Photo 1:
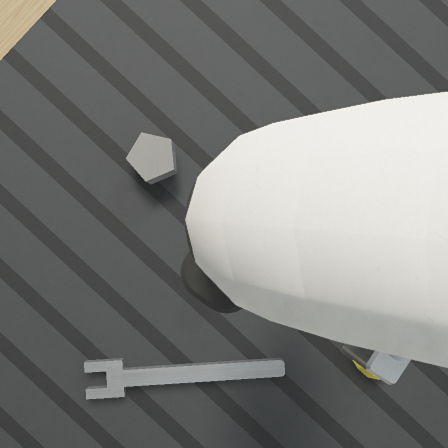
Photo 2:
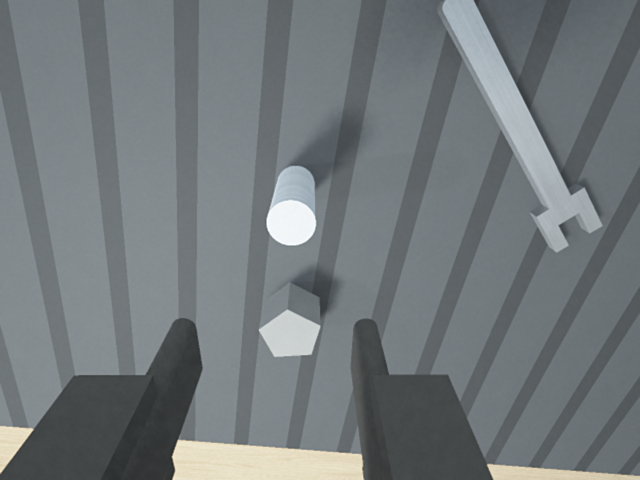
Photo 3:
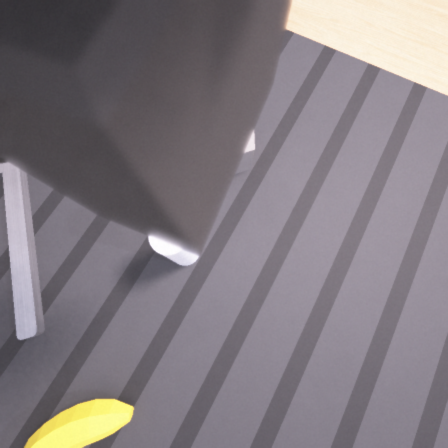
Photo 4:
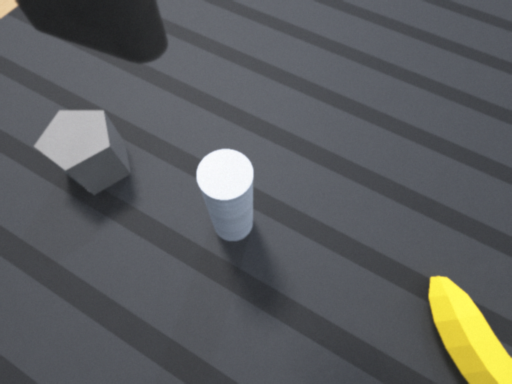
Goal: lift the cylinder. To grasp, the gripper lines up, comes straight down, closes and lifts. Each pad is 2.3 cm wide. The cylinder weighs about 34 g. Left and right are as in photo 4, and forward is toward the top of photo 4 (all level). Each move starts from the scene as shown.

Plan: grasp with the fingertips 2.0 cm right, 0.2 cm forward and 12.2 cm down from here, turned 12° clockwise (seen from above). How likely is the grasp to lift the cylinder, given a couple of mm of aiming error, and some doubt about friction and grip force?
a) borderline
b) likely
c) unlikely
a

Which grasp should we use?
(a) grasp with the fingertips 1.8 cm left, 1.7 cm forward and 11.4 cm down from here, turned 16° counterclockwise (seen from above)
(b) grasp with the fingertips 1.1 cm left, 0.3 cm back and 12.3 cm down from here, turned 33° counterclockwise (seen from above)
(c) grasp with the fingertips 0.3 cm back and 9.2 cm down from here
(b)

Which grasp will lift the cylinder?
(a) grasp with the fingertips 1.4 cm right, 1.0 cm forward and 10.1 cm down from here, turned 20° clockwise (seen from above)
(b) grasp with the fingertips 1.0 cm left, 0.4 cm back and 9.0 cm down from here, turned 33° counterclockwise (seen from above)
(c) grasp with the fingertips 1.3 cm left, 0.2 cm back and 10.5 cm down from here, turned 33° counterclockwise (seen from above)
(c)

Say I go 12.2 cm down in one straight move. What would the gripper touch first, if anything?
Nothing
